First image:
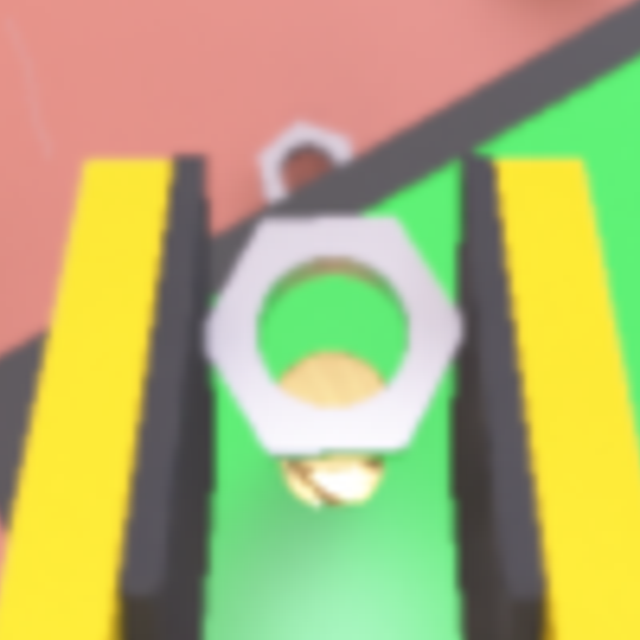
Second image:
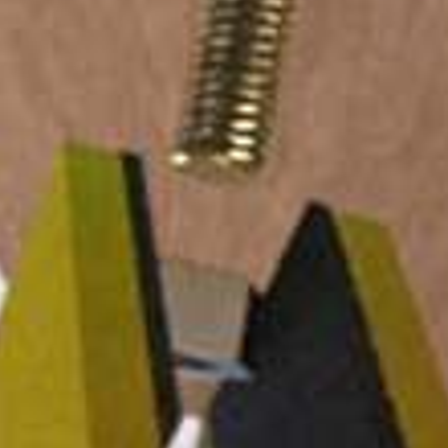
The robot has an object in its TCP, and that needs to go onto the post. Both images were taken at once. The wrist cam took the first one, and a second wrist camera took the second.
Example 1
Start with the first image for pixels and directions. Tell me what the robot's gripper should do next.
Shift the object 2.7 mm down in the image. Then push it straight on.
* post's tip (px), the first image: (331, 412)
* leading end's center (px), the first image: (334, 348)
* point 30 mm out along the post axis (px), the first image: (329, 340)
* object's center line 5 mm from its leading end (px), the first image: (332, 336)
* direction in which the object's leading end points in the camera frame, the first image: [0.02, 0.27, 0.96]
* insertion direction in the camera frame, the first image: [0.01, 0.28, 0.96]
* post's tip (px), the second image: (215, 172)
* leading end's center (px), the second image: (184, 279)
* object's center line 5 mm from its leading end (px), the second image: (173, 338)
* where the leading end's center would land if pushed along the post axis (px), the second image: (203, 178)
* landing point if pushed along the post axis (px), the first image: (334, 368)
